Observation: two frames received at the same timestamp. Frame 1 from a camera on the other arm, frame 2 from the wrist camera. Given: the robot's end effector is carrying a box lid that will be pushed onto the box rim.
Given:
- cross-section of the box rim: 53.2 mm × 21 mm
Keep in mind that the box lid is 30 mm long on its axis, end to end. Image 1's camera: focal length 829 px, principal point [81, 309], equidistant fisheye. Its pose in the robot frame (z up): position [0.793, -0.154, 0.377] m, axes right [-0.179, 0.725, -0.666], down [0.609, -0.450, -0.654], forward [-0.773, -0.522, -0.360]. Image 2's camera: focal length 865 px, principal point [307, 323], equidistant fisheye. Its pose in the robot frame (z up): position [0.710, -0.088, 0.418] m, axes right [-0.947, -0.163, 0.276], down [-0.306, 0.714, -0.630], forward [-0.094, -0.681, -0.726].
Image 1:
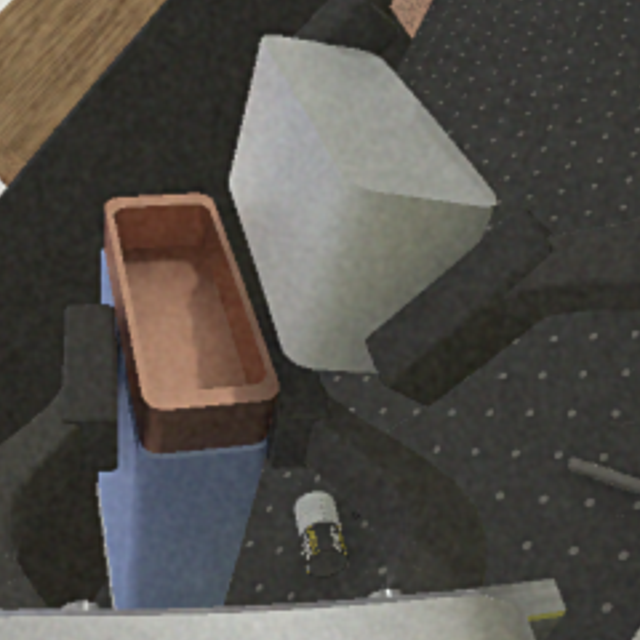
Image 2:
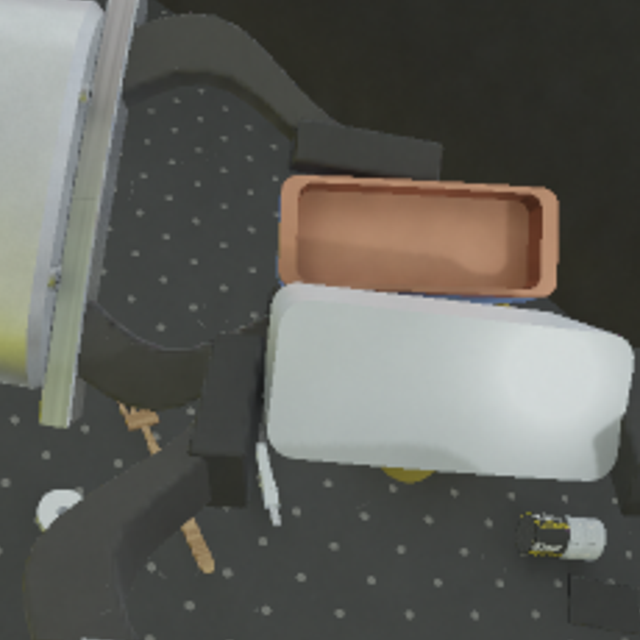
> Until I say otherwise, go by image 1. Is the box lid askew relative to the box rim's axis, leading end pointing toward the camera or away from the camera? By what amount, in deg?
6° toward
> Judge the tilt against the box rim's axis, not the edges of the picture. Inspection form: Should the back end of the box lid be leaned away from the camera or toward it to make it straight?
The back end should be leaned 6° toward the camera.
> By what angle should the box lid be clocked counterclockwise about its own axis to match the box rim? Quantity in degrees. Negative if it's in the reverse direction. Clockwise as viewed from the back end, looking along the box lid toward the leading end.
4
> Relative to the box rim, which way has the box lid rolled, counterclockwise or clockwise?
clockwise
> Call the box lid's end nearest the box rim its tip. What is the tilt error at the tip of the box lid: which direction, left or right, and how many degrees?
Left, 5°
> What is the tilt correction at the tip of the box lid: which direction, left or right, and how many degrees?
Right, 5°
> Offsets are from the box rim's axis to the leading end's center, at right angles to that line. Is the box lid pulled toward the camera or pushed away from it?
pushed
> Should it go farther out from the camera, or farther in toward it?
Farther in toward the camera, 8 mm.
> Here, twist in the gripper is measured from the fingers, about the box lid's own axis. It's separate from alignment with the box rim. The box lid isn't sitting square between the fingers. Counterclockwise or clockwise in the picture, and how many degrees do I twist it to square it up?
Counterclockwise, 5°
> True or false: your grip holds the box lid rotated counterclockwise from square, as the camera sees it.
False
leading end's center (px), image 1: [317, 262]
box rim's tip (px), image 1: [183, 285]
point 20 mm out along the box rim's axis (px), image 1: [192, 188]
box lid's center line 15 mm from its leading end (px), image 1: [341, 188]
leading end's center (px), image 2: [419, 361]
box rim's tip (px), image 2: [421, 235]
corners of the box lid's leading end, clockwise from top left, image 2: [274, 279], [569, 314], [549, 436], [259, 409]
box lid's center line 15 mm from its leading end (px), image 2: [437, 377]
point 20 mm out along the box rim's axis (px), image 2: [439, 223]
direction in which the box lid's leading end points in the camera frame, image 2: [-0.08, -0.13, 0.99]
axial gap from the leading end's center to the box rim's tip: 3 mm
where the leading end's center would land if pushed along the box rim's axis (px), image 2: [416, 360]
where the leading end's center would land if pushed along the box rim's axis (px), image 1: [313, 278]
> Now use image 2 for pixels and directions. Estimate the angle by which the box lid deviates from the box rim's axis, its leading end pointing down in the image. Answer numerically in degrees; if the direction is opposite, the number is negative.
-7
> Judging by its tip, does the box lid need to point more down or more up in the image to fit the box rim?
down
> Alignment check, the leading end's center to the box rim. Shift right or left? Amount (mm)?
1 mm right
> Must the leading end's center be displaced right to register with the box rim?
yes
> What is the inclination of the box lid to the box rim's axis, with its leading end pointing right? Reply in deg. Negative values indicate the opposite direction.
-4
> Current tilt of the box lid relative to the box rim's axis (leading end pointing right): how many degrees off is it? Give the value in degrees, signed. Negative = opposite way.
-4
